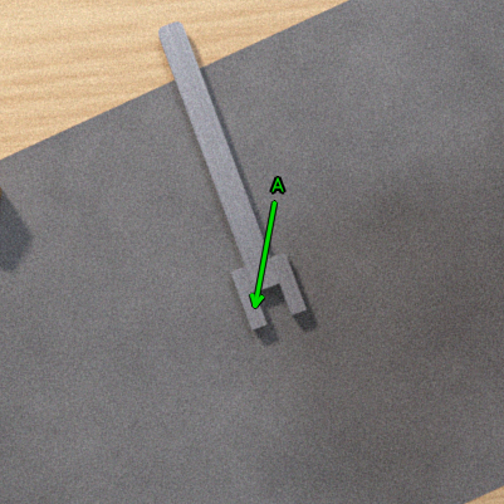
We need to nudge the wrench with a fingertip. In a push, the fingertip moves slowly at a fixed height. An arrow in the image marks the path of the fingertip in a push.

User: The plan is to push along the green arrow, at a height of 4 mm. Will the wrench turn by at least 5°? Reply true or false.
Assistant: true
